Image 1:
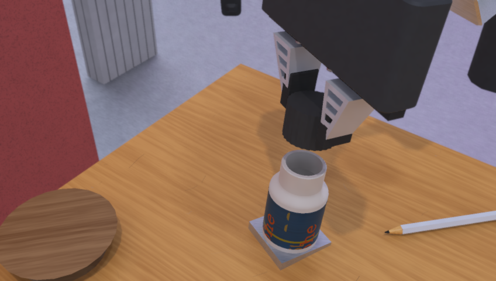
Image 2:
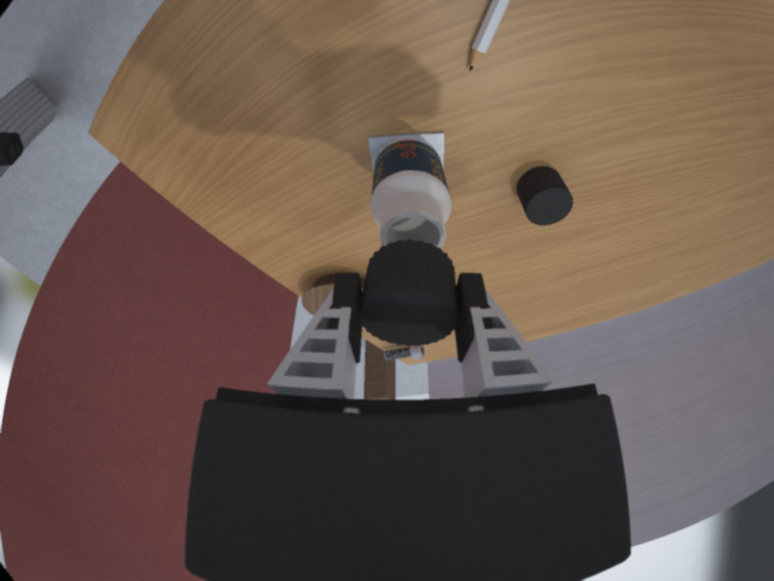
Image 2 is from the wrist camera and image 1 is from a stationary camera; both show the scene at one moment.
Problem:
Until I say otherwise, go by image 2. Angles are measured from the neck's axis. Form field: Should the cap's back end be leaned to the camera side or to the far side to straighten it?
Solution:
The back end should be leaned 3° to the far side.
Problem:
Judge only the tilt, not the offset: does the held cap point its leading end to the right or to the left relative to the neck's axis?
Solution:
Right
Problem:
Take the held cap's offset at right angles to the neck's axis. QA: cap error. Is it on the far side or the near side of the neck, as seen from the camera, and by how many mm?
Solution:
Near side, 1.1 mm
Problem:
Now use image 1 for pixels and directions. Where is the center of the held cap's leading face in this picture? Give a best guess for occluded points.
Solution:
[309, 135]
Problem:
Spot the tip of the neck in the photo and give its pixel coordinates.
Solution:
[304, 163]
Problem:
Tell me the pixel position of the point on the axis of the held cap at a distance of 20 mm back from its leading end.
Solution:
[314, 108]
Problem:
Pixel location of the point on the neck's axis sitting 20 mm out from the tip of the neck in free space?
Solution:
[309, 139]
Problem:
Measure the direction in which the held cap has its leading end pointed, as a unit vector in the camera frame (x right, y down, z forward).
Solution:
[-0.10, 0.85, 0.52]
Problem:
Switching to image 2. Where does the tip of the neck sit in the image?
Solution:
[413, 238]
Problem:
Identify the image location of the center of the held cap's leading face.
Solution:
[410, 272]
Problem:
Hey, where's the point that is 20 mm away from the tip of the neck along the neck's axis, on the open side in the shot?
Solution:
[415, 271]
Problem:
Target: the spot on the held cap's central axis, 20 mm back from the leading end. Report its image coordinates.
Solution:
[408, 313]
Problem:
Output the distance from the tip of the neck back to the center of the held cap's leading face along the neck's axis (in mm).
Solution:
21.3 mm
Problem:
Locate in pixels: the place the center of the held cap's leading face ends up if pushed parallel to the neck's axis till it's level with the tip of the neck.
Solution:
[409, 236]
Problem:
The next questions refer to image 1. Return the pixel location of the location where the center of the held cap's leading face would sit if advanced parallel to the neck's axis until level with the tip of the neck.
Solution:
[304, 161]
